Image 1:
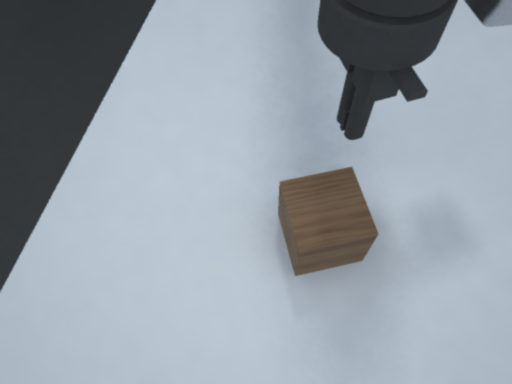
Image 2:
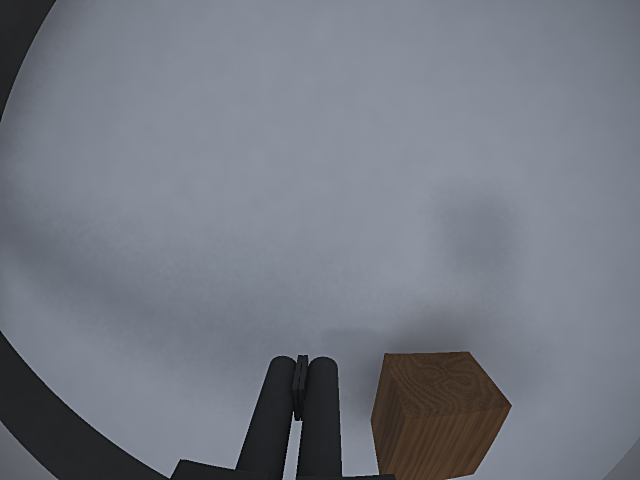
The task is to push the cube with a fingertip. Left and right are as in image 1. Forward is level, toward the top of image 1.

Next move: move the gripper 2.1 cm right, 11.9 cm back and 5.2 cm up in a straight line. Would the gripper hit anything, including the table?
No
